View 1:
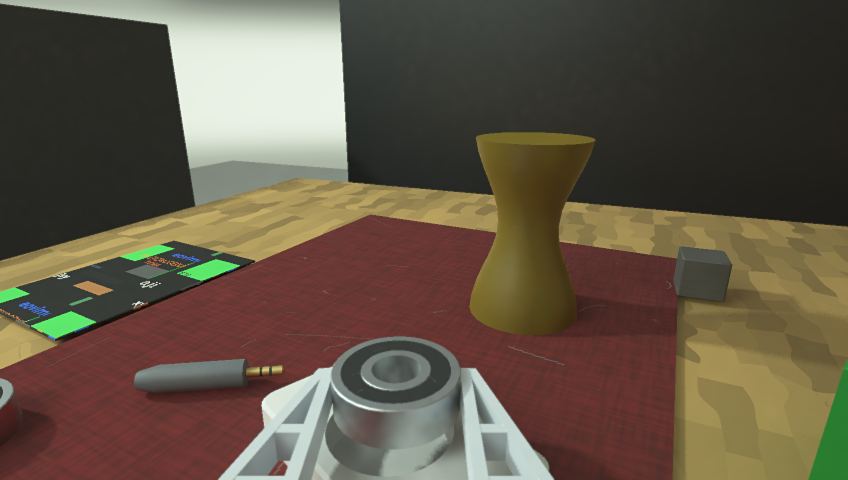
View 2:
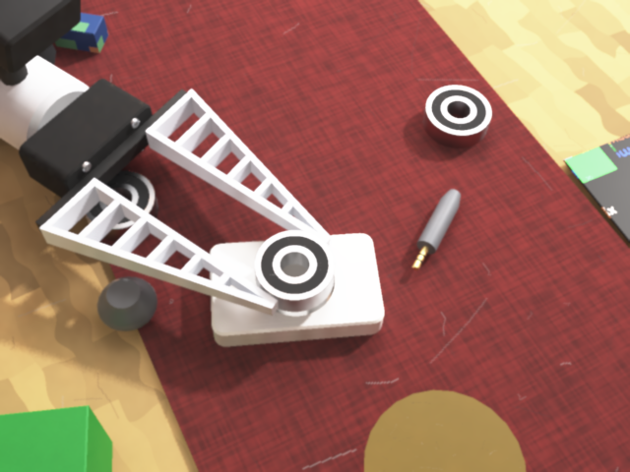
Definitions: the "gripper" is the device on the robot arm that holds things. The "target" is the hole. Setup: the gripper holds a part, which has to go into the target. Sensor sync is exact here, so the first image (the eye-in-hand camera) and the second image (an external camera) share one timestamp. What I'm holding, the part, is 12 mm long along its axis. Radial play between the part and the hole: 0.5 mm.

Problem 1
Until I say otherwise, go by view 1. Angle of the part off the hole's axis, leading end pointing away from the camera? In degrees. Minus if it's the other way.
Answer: 0

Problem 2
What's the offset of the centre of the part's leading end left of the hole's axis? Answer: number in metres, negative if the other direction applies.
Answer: -0.0021

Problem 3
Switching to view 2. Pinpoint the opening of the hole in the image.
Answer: (295, 280)

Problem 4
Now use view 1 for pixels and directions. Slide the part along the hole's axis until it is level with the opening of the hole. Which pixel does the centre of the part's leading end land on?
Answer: (397, 424)

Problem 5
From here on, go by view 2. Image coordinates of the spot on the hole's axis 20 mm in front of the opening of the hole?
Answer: (295, 258)

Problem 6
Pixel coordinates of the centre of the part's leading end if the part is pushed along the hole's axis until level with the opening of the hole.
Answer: (294, 284)

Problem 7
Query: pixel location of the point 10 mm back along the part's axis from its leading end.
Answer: (294, 266)

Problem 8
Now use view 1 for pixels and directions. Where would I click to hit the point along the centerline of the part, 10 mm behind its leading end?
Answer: (396, 373)

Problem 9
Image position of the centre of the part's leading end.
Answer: (396, 403)

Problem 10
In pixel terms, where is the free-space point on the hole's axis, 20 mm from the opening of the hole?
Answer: (388, 367)

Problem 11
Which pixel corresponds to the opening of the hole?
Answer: (390, 426)

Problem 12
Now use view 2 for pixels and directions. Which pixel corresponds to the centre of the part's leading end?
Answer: (294, 276)
